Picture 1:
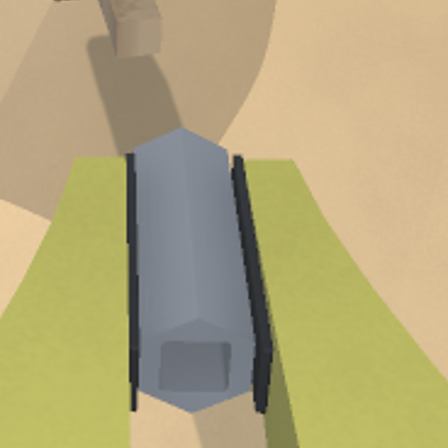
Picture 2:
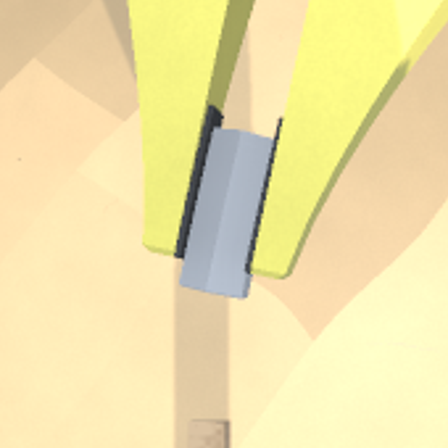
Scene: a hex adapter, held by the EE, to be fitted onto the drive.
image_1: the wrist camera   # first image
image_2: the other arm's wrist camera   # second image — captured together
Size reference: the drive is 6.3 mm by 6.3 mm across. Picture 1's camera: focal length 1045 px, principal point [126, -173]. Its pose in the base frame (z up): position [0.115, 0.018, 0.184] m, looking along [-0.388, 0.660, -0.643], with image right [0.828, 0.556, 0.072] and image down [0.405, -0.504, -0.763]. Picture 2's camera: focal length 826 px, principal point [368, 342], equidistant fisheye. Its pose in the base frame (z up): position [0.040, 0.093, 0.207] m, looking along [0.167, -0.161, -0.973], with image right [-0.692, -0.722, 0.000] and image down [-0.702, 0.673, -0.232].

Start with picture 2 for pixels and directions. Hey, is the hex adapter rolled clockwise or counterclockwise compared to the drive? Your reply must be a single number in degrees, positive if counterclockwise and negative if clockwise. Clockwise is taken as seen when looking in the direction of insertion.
-1
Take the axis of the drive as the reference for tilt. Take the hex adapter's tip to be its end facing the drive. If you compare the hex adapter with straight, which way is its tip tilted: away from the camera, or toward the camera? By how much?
Away from the camera, 8 degrees
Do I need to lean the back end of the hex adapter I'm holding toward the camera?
No.
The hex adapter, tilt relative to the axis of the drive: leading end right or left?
left
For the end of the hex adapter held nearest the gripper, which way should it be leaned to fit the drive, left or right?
left
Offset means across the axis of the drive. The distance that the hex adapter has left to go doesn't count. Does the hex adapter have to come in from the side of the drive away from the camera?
Yes
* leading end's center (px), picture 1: [179, 168]
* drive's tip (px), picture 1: [139, 38]
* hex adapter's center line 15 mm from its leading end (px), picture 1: [187, 264]
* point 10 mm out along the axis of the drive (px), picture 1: [157, 88]
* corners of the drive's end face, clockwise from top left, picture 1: [117, 23], [162, 17], [160, 53], [116, 59]
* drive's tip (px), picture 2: [209, 421]
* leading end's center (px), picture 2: [213, 292]
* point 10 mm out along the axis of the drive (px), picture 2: [209, 362]
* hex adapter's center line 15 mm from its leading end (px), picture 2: [231, 207]
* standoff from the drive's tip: 0.0222 m
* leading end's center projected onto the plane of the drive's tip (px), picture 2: [212, 420]
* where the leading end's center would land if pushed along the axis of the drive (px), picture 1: [137, 48]
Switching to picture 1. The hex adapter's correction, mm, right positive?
0.8 mm
